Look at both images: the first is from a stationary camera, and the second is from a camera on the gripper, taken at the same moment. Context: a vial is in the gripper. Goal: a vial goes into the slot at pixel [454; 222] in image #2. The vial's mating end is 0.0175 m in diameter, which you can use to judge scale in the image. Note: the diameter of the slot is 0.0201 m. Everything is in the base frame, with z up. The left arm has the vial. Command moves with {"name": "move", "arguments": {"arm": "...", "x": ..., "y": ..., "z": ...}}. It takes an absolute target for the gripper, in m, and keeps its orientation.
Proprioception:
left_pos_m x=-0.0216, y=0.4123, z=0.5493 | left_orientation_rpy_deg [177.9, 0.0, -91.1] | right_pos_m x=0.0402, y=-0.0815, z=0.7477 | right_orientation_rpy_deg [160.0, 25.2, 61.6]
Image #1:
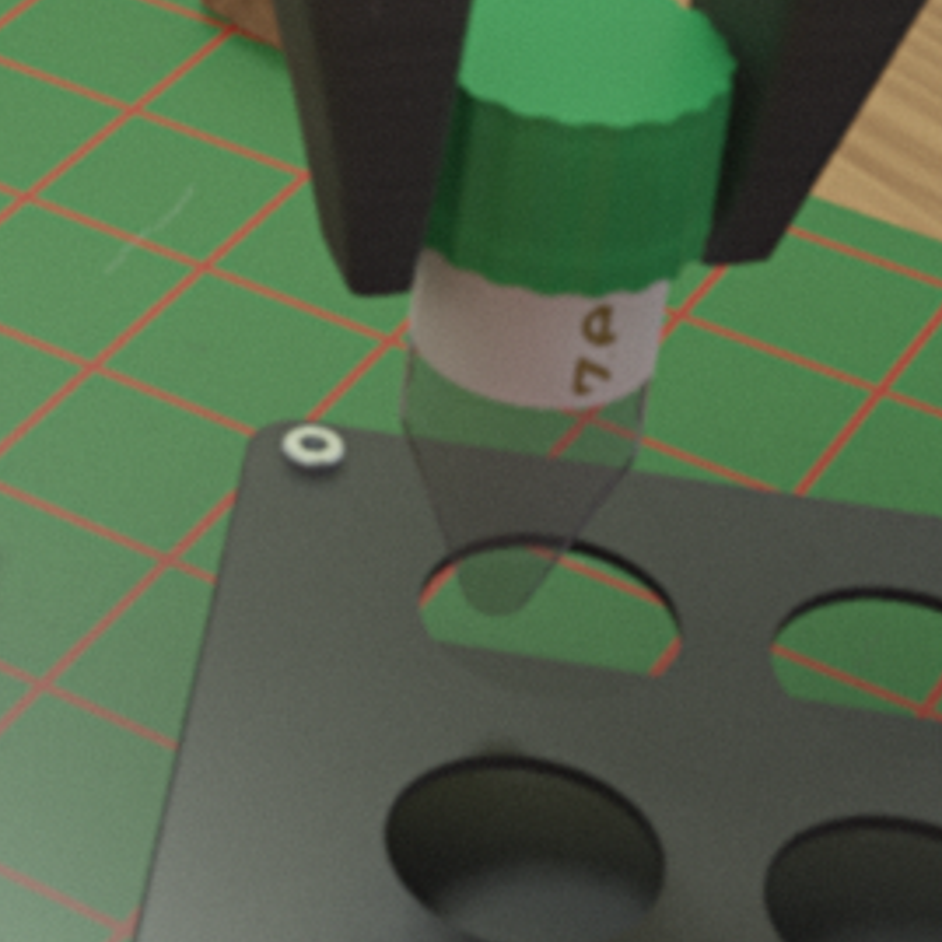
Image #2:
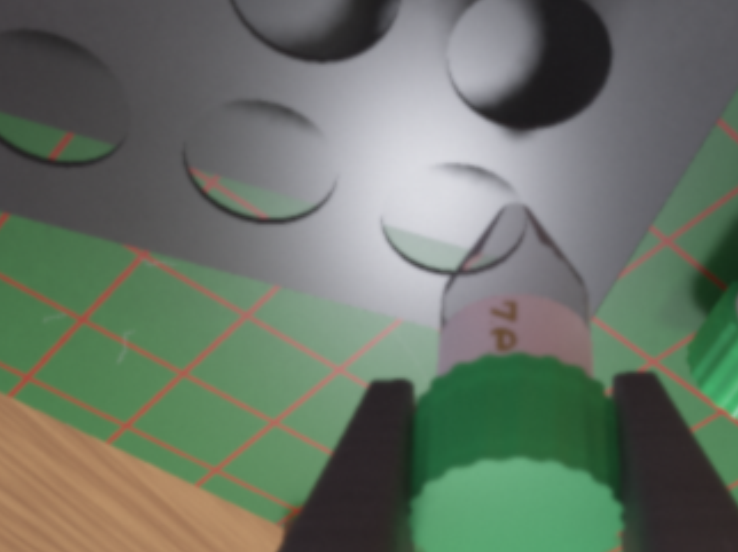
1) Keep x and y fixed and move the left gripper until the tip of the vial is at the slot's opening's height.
{"name": "move", "arguments": {"arm": "left", "x": -0.0216, "y": 0.4123, "z": 0.5401}}

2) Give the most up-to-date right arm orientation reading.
[160.0, 25.2, 61.6]
